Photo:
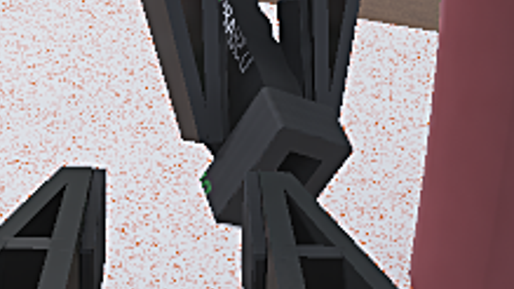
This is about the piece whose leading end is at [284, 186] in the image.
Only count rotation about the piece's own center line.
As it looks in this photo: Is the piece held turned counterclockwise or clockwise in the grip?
Clockwise
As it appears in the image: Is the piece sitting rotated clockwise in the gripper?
Yes
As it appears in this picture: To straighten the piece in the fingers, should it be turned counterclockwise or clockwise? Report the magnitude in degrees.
25° counterclockwise
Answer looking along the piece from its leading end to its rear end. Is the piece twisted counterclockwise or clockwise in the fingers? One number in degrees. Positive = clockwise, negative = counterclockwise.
25
